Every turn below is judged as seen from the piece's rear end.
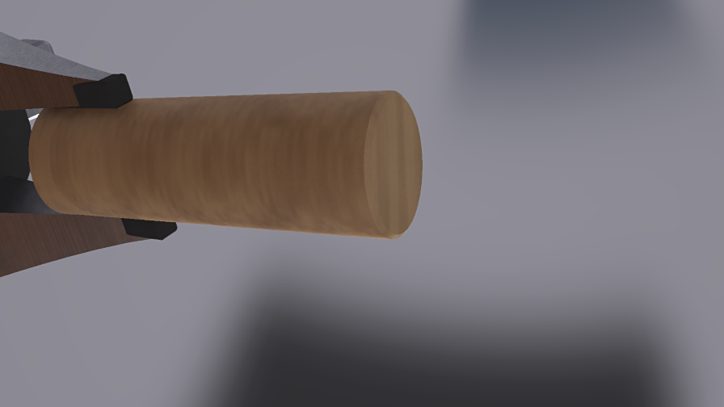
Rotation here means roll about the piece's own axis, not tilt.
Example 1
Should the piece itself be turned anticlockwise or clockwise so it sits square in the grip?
Clockwise

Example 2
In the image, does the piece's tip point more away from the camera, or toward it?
Toward
